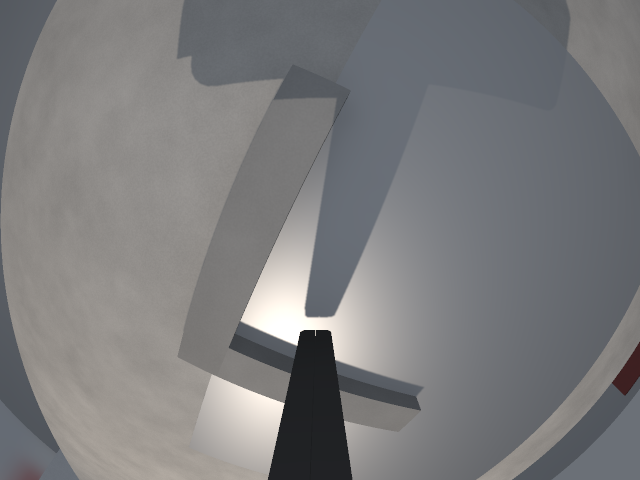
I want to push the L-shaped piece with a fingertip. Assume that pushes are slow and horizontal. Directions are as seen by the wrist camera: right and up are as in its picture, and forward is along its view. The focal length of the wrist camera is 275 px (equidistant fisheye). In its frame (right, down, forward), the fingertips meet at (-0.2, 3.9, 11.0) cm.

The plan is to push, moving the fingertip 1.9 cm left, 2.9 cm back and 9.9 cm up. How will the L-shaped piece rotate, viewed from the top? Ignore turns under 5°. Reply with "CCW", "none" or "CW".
CCW

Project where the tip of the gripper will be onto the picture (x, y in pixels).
(260, 67)

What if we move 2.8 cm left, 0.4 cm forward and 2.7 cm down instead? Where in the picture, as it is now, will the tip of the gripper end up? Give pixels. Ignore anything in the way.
(255, 380)

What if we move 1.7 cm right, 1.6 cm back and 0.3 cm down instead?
(361, 355)
